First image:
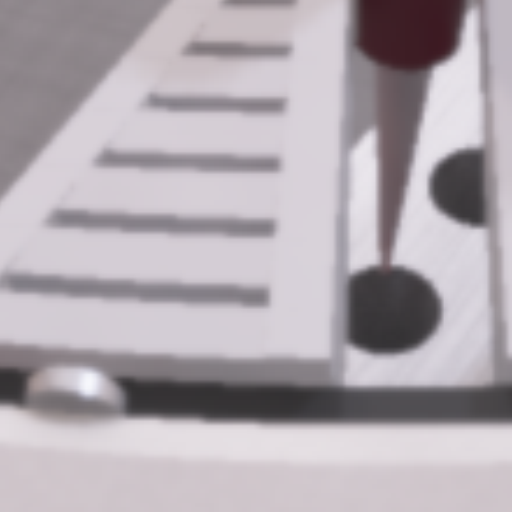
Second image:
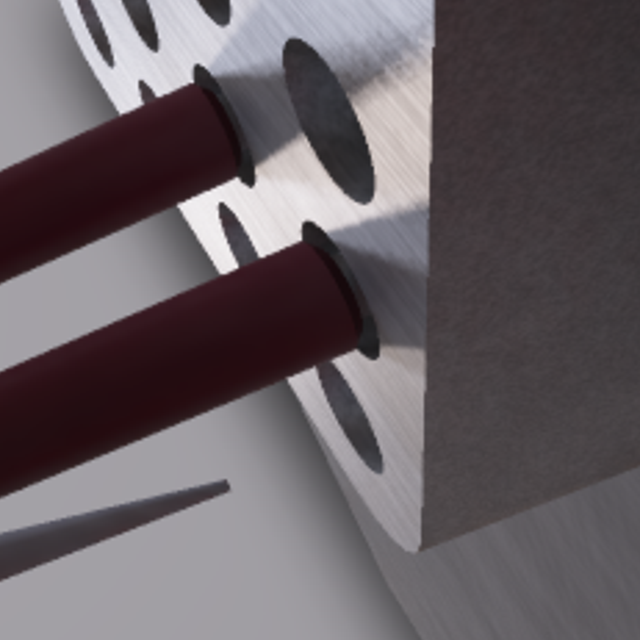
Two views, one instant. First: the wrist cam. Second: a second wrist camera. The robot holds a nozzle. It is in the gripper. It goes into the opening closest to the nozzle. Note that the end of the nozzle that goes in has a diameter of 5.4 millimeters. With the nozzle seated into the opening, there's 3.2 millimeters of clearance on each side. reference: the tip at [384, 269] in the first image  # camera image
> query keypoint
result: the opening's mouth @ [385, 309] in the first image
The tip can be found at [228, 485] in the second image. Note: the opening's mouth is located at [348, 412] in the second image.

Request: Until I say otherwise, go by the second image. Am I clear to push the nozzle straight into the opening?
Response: Not yet. Swing the nozzle's tail end 5 degrees toward the bottom of the picture, pivoting on its tip. Move the nozzle 2.7 mm away from the viewer. Then push it straight in.
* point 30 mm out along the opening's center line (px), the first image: [385, 127]
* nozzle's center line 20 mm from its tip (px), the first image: [397, 128]
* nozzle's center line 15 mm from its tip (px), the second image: [63, 537]
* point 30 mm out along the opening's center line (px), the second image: [32, 542]
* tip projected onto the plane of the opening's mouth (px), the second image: [364, 429]
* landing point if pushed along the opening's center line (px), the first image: [384, 334]
